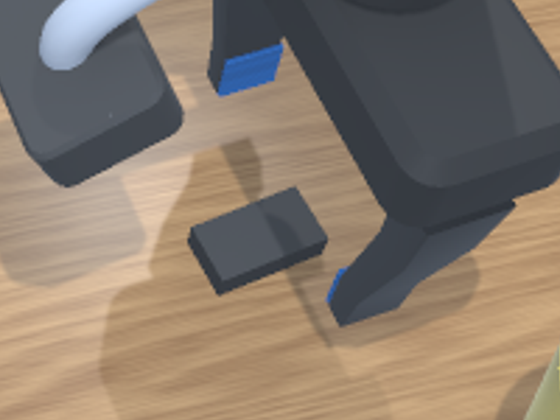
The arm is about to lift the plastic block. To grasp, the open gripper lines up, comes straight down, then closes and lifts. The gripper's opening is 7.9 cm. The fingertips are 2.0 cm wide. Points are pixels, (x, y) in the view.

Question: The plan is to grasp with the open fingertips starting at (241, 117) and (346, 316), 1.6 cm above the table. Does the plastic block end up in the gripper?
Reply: No.
